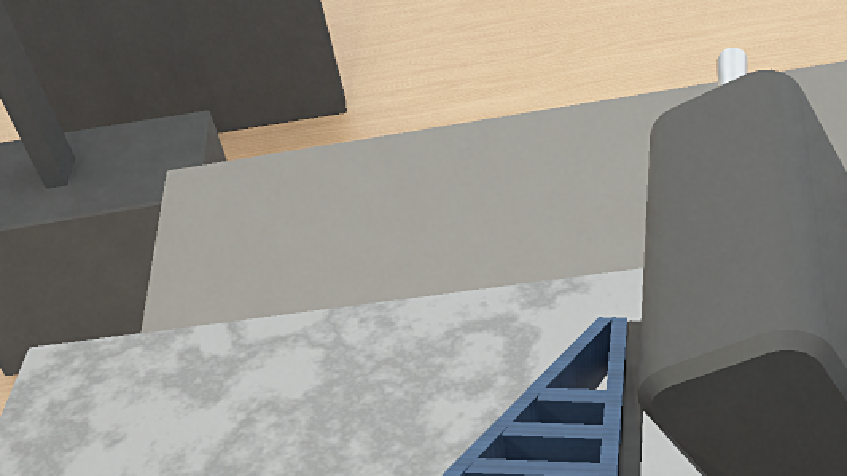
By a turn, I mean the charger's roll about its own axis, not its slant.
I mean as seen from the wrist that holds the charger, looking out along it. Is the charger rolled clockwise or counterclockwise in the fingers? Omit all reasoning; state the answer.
counterclockwise
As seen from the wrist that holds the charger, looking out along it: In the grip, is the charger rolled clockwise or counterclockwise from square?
counterclockwise
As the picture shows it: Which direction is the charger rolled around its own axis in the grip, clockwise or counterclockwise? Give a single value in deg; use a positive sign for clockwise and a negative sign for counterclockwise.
-31
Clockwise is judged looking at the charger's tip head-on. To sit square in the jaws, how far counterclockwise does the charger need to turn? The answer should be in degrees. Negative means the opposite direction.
+31
